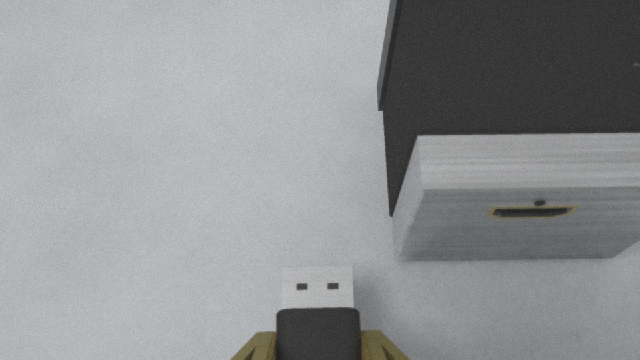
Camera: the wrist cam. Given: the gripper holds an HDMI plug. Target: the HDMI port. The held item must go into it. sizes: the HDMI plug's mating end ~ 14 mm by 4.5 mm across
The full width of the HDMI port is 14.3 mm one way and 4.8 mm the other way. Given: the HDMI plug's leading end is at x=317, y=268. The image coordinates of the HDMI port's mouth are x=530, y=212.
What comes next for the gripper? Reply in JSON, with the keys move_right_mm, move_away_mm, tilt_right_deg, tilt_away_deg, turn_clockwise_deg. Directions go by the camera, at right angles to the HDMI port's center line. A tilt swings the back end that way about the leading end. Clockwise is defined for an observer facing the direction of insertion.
{"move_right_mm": 42.1, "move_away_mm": -6.3, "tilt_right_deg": 0, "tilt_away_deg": 0, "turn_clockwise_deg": 0}
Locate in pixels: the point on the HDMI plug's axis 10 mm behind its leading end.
x=318, y=317
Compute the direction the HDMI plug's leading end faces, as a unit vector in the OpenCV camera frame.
[-0.02, -0.92, 0.40]
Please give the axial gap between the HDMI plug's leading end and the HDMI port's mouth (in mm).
6.5
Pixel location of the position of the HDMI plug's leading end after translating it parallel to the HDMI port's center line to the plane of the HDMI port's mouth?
x=316, y=237
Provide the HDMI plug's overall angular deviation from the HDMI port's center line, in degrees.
0
